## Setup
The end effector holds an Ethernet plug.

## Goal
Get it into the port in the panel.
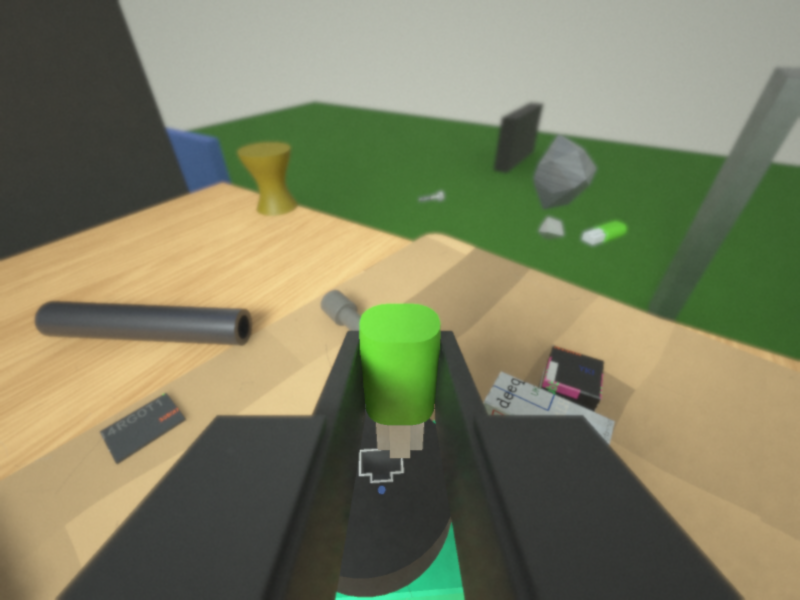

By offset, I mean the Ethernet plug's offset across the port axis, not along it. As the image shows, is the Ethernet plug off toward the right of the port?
Yes

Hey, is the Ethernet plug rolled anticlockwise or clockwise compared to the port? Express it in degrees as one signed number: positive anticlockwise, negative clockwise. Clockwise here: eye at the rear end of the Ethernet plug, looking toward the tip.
-4

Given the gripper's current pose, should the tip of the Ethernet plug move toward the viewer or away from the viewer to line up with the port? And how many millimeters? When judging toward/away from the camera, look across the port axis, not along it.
away, 2.8 mm

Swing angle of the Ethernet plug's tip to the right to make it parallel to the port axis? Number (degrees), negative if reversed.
0
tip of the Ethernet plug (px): (400, 439)
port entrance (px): (381, 461)
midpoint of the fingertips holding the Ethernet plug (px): (400, 374)
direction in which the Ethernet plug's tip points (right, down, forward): [0.00, 0.80, 0.60]
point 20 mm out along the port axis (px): (378, 422)
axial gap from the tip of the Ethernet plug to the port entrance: 16.1 mm
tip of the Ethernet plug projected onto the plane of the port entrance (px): (400, 469)
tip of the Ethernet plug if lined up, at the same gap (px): (378, 431)
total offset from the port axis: 6.3 mm
